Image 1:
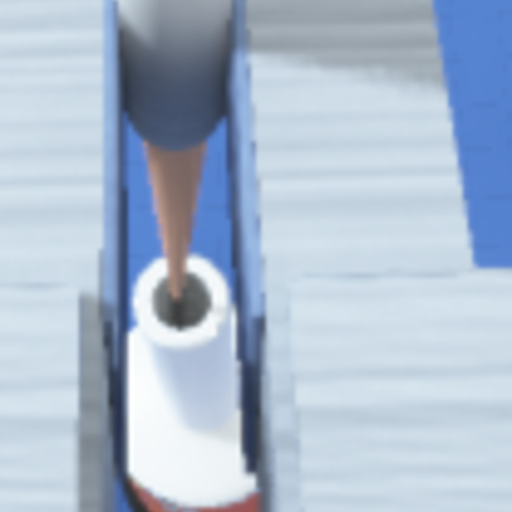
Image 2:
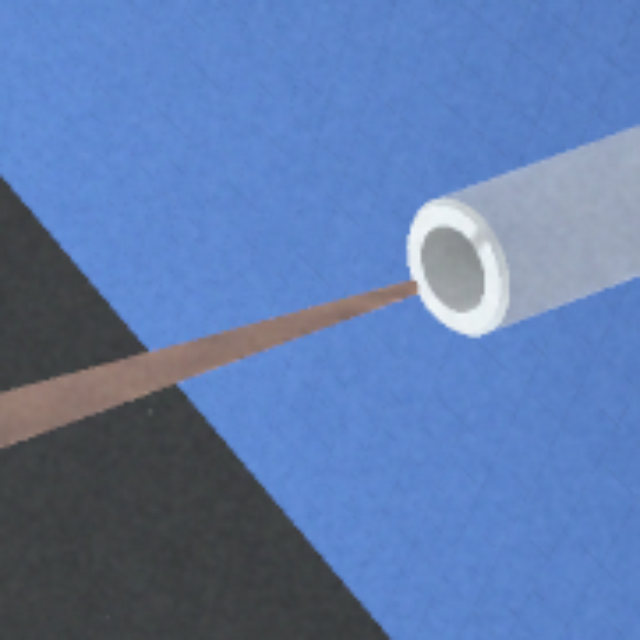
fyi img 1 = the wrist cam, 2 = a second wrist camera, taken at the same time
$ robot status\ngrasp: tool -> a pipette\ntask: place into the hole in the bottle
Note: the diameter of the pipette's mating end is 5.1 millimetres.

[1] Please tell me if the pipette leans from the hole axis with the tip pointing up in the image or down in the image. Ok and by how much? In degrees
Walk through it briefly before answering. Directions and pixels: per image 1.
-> Tip at (176, 294)
50 mm back along its center line: (175, 127)
If it were straight, that would be at (141, 136)
The difference has a component of 8.5 px up in the image
At about 13.39 px/mm, that's 8.5 / 13.39 = 0.6 mm
Its tail end leans asin(0.6 / 50) = 1° that way, so its tip points down in the image
=> 1° down
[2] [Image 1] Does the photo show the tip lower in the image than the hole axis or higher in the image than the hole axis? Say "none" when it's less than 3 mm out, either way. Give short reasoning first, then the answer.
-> Tip at (176, 294), hole at (181, 300)
Gap along the axis ≈ 2.9 mm
Pushed straight in, it lands at (178, 300)
Its miss has a component of 0.4 px down in the image
Scale that way ≈ 9.97 px/mm
Offset = 0.4 / 9.97 = 0.0 mm
=> none
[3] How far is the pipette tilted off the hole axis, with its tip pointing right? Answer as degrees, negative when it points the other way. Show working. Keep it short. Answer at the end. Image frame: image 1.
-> Tip at (176, 294)
50 mm back along its center line: (175, 127)
If it were straight, that would be at (141, 136)
The difference has a component of 33.3 px right
At about 14.15 px/mm, that's 33.3 / 14.15 = 2.4 mm
Its tail end leans asin(2.4 / 50) = 3° that way, so its tip points left
=> -3
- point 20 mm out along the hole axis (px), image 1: (171, 250)
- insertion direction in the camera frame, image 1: [0.02, 0.39, 0.92]
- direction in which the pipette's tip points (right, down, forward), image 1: [-0.02, 0.40, 0.92]
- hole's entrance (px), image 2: (452, 269)
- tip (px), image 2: (413, 287)
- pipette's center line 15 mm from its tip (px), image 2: (215, 351)
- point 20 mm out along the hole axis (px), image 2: (186, 367)
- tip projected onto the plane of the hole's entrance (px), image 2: (451, 273)
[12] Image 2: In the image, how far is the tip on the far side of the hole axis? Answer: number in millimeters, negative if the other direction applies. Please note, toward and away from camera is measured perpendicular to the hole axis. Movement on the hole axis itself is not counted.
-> 0.2
